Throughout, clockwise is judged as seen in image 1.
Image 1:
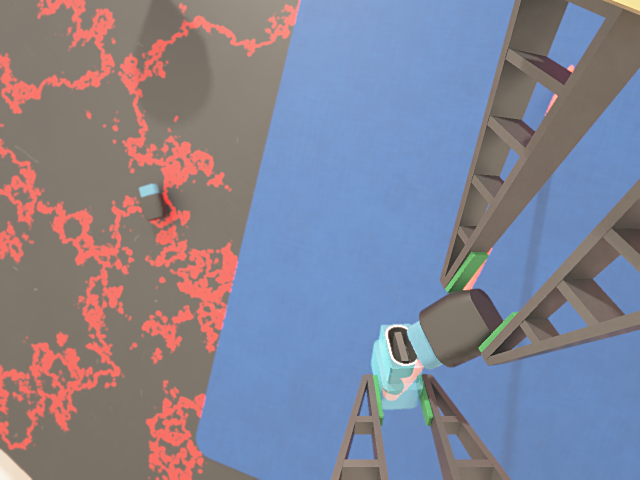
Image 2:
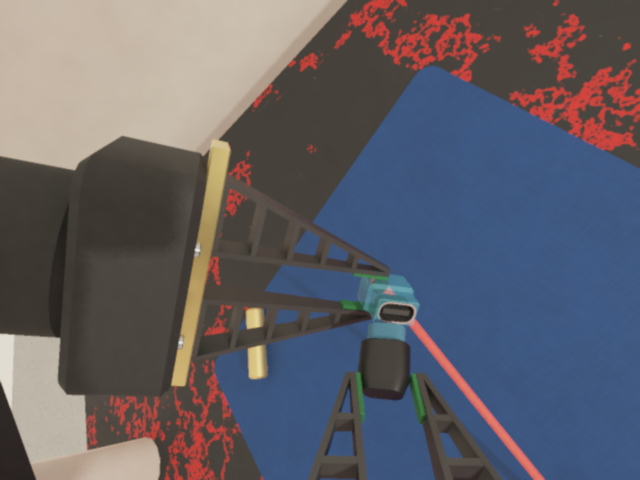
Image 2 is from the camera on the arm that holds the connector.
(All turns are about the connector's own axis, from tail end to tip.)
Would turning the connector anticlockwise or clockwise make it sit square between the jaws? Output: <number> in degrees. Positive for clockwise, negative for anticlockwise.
15
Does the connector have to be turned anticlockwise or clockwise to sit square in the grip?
clockwise
